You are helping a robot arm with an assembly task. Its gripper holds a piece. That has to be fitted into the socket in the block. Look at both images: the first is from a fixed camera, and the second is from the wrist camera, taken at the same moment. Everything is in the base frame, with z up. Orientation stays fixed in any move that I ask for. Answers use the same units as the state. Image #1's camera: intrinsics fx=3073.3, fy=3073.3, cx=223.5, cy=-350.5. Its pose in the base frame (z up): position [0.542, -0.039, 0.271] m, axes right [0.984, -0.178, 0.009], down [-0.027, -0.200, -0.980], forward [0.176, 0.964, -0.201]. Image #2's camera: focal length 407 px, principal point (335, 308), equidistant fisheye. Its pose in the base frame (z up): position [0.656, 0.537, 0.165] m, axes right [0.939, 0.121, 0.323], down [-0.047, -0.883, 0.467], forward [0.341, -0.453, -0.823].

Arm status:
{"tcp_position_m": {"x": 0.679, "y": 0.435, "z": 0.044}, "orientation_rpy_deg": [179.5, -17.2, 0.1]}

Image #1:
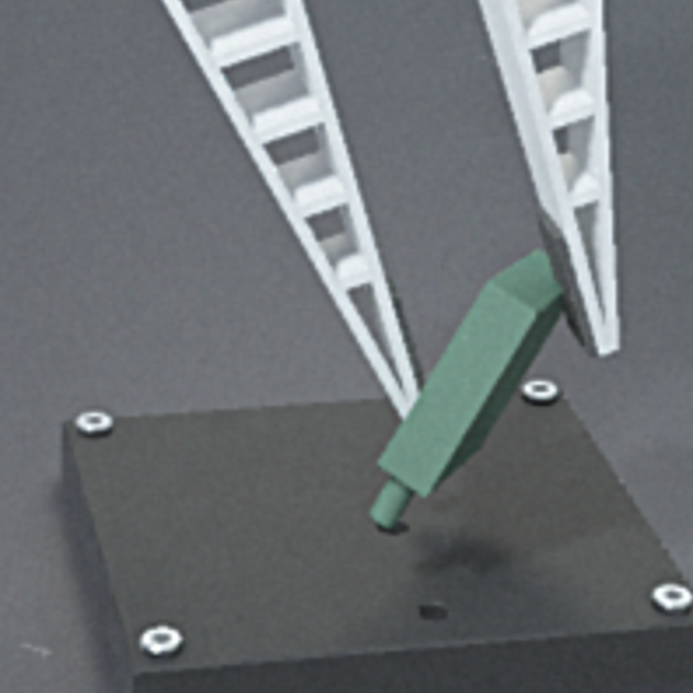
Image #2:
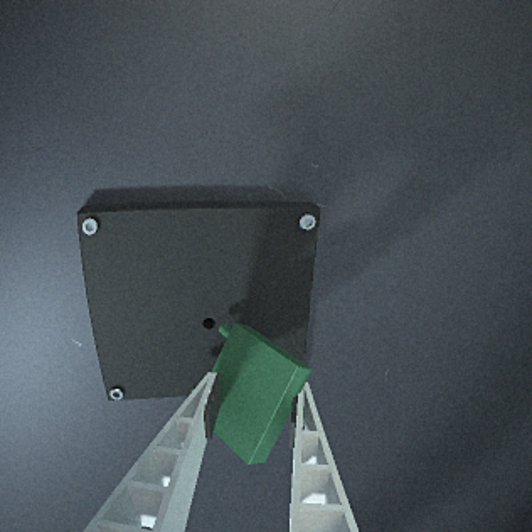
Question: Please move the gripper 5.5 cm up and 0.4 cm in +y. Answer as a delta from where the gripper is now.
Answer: {"x": 0.000, "y": 0.004, "z": 0.055}
